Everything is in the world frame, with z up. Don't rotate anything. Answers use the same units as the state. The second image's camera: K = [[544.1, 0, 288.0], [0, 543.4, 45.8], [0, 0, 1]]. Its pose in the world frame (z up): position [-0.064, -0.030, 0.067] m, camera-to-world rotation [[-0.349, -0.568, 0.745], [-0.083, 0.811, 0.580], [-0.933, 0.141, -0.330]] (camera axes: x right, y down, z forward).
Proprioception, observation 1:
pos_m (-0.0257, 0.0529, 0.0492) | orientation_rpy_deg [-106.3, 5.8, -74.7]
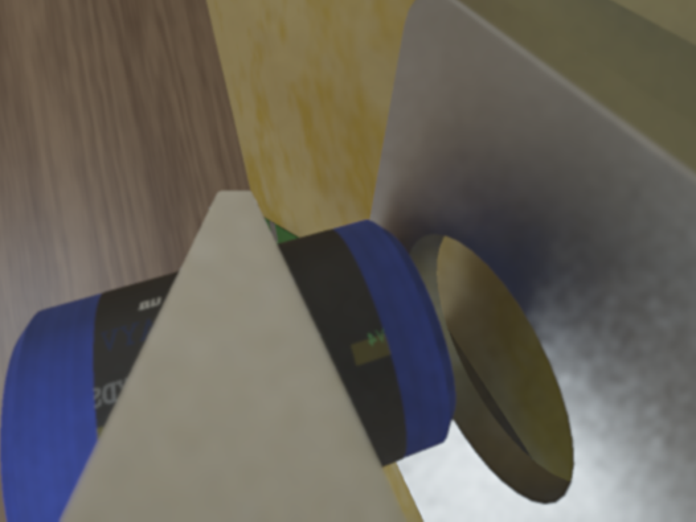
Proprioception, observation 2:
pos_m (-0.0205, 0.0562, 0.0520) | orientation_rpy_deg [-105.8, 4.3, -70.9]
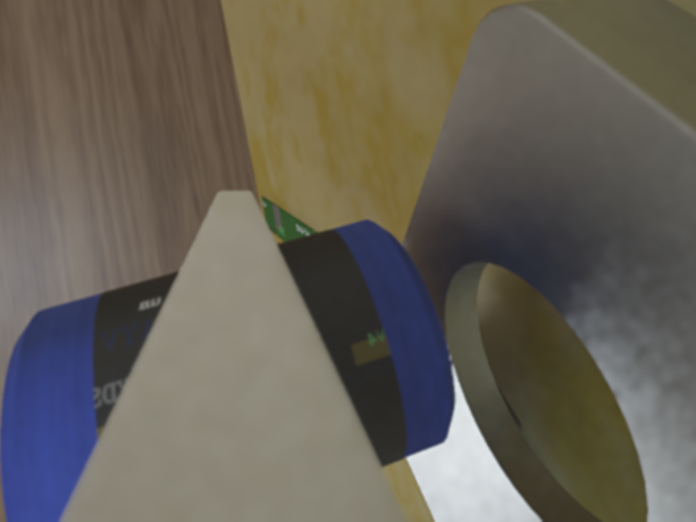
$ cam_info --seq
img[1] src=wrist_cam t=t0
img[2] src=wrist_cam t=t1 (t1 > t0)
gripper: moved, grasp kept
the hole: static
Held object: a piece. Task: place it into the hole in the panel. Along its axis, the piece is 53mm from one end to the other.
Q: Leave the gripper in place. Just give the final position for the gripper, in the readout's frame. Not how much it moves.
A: (-0.0205, 0.0562, 0.0520)

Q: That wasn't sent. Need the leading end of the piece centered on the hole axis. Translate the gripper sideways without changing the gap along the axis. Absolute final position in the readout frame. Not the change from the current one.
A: (-0.0362, 0.0499, 0.0520)
